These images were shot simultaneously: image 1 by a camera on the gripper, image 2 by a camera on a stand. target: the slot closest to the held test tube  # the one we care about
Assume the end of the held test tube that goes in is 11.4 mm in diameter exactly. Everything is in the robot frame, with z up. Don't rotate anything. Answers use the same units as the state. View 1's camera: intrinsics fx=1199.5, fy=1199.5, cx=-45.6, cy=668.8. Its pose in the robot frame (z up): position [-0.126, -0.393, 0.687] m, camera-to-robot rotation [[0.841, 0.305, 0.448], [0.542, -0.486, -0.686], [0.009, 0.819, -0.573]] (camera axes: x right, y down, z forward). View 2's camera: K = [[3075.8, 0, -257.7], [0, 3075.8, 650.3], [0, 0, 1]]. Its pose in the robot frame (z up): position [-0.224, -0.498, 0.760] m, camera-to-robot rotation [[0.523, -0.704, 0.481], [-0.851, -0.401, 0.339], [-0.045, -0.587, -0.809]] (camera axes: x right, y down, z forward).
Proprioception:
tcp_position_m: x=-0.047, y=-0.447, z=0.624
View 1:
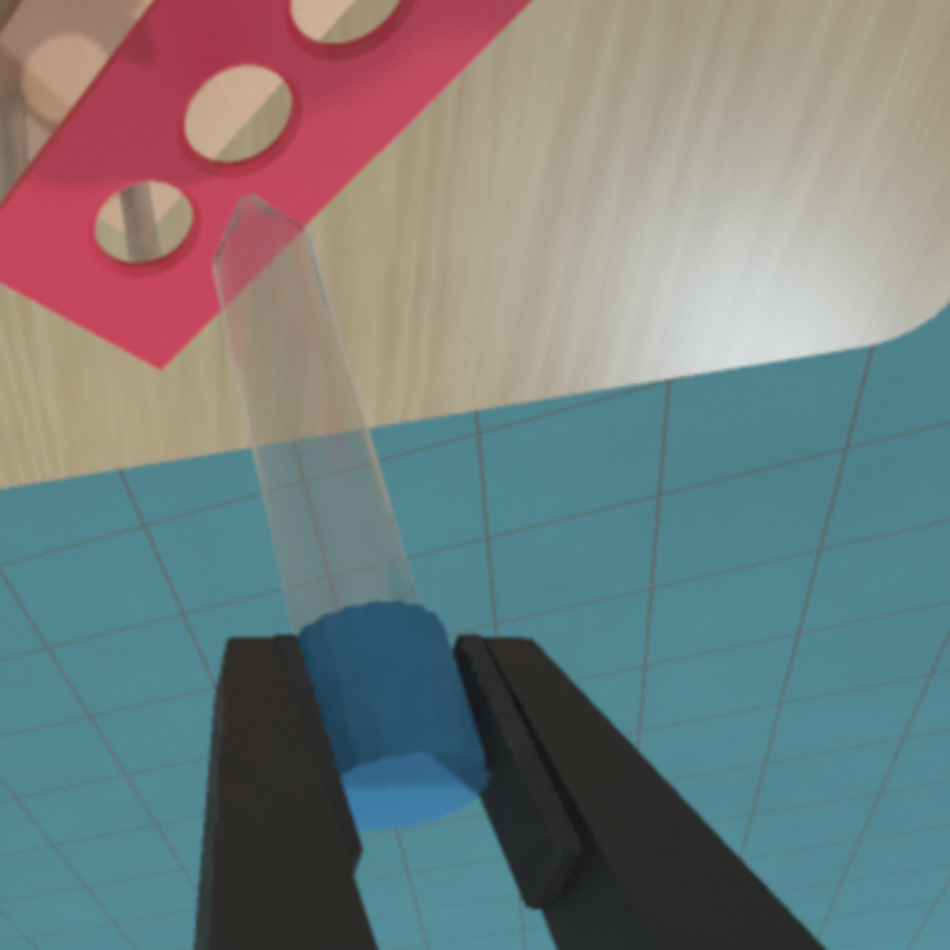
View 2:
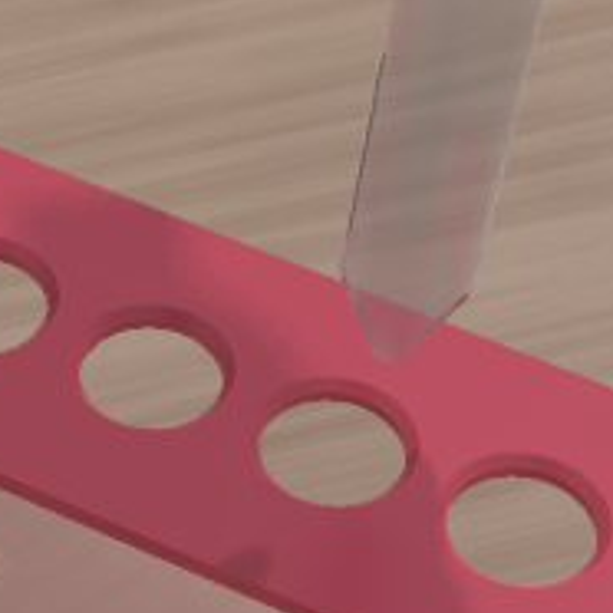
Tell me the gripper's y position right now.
-0.447 m
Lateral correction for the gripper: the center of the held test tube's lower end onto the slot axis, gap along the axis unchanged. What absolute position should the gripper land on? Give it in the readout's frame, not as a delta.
x=-0.049, y=-0.444, z=0.624
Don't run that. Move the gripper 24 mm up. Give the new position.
x=-0.047, y=-0.447, z=0.648
